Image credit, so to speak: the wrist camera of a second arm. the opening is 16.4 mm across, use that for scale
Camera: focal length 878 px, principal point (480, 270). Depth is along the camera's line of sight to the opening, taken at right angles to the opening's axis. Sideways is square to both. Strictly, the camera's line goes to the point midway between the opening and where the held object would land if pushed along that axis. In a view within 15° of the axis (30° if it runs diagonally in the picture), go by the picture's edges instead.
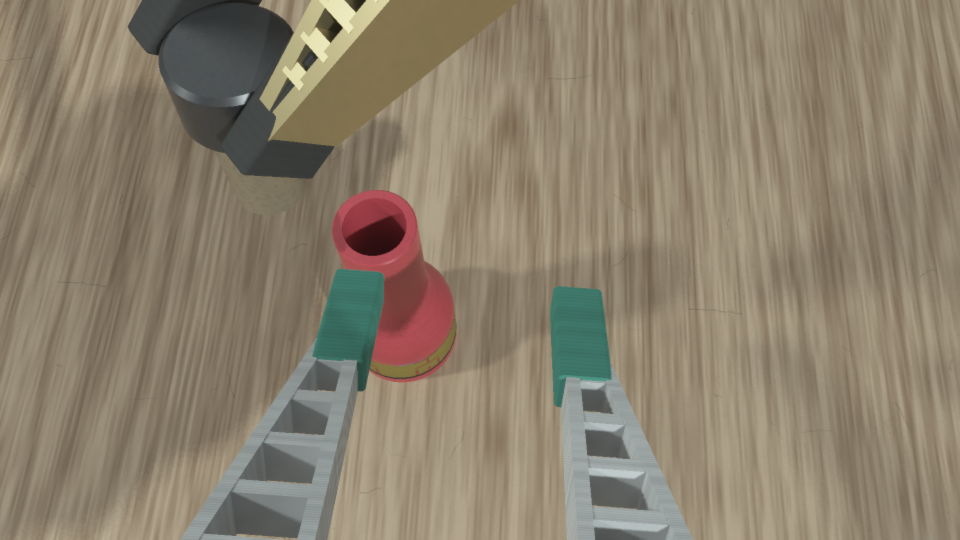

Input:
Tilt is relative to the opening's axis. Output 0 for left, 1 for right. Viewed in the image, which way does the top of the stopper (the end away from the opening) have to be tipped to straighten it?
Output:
0
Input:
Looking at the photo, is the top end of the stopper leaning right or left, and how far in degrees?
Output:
Right, 4°
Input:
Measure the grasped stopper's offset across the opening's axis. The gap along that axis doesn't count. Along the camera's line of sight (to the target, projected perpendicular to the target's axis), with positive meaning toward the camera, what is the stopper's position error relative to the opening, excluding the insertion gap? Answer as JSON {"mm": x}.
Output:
{"mm": 5}
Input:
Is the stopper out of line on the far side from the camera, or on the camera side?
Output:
On the camera side, 5 mm.
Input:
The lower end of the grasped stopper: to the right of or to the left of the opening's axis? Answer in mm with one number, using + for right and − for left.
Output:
-18
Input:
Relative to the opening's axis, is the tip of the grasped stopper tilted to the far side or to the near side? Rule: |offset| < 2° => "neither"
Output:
Near side
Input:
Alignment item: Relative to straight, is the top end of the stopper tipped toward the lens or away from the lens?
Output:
The top end is tipped 4° away from the lens.
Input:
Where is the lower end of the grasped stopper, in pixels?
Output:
(270, 185)
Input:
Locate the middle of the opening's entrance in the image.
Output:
(374, 226)
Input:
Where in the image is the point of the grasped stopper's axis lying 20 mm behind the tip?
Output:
(250, 123)
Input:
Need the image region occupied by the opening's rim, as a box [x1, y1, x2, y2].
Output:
[342, 198, 406, 255]
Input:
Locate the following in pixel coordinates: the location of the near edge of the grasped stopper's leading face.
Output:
(280, 213)
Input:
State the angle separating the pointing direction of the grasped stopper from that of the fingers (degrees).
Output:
46
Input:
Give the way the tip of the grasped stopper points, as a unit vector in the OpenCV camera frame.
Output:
[-0.03, 0.48, 0.88]
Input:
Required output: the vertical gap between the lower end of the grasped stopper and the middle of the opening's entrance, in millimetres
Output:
43
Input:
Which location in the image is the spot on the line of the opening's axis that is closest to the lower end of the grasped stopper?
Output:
(348, 134)
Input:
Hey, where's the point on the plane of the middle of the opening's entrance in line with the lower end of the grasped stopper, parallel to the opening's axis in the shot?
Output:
(311, 270)
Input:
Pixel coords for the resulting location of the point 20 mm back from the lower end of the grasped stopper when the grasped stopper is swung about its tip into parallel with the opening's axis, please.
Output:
(244, 131)
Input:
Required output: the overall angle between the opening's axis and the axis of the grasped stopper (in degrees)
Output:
6
